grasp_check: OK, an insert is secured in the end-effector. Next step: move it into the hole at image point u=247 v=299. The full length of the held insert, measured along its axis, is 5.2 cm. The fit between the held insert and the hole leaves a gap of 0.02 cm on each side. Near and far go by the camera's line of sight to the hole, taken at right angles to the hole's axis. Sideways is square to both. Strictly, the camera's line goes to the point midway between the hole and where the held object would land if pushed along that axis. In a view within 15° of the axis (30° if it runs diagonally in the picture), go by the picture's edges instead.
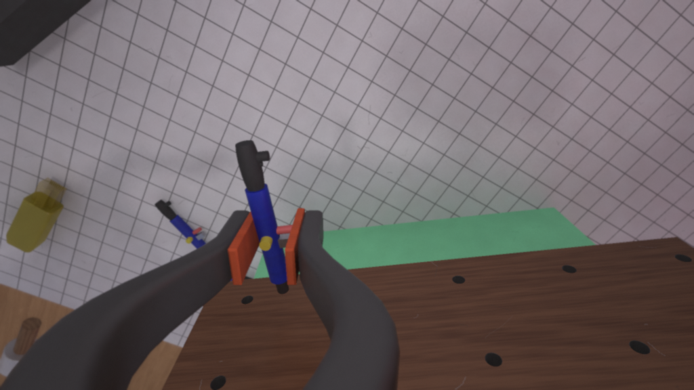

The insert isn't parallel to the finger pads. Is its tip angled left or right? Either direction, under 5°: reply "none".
Right

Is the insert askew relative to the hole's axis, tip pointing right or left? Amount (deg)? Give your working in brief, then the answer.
Tip at (283, 290)
50 mm back along its center line: (246, 151)
If it were straight, that would be at (247, 150)
The difference has a component of 0.9 px left
At about 3.73 px/mm, that's 0.9 / 3.73 = 0.2 mm
Its rear end leans asin(0.2 / 50) = 0° that way
Final answer: 0°

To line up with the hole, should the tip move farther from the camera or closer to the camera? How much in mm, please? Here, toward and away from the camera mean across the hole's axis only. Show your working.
Tip at (283, 290), hole at (247, 299)
Gap along the axis ≈ 10.4 mm
Pushed straight in, it lands at (289, 312)
Its miss has a component of 26.6 px closer to the camera
Scale that way ≈ 1.83 px/mm
Offset = 26.6 / 1.83 = 14.5 mm
Final answer: 14.5 mm farther

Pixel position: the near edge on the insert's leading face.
(284, 293)

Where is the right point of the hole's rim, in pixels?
(253, 297)

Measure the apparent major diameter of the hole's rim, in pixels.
12

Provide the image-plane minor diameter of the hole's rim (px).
7
